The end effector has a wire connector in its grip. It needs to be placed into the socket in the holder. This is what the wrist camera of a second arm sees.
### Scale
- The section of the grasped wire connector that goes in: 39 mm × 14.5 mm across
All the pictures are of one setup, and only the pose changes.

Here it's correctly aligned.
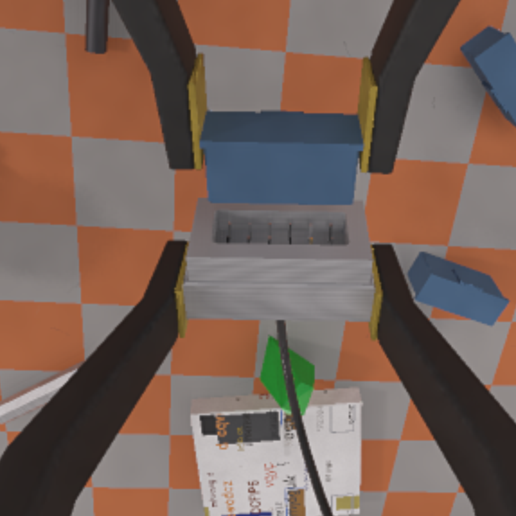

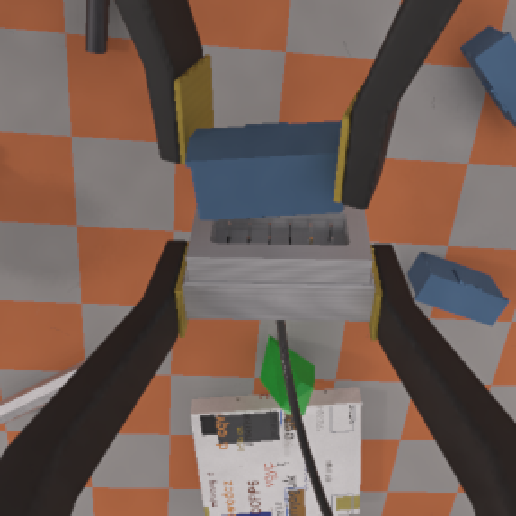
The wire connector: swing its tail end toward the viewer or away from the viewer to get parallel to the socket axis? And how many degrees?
1 deg away
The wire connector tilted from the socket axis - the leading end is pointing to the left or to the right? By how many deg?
3 deg right
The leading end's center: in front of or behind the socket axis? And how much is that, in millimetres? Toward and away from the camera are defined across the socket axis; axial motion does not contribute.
2 mm in front
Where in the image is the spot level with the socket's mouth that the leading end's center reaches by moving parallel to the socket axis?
(270, 231)
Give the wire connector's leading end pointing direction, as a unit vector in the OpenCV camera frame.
[0.04, 0.80, 0.59]

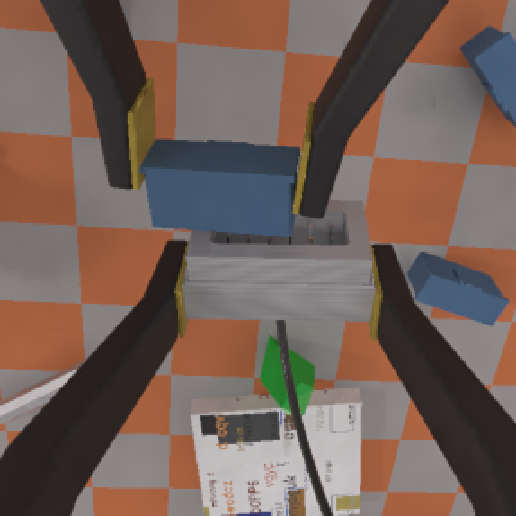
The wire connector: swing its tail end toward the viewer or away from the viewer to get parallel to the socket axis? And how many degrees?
4 deg toward
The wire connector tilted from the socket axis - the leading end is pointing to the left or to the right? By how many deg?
1 deg right
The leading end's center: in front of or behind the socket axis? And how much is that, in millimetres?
1 mm in front
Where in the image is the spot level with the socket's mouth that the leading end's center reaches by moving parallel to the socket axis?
(226, 230)
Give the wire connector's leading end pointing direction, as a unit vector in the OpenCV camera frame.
[0.00, 0.84, 0.54]

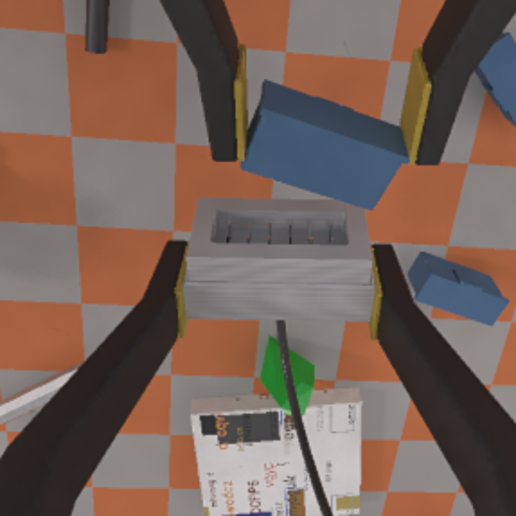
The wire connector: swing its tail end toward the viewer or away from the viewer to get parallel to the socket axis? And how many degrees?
0 deg
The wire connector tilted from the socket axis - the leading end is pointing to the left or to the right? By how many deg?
20 deg left
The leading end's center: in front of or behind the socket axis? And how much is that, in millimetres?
3 mm behind
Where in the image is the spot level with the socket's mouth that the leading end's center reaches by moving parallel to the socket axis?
(305, 221)
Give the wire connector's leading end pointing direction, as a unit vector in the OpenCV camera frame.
[-0.37, 0.75, 0.56]
